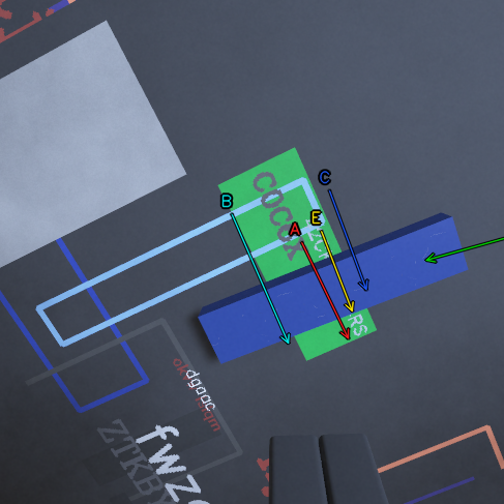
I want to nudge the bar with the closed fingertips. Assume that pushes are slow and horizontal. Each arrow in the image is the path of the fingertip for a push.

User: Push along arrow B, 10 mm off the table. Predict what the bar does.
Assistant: It slides, and turns counterclockwise by about 30° (seen from above).
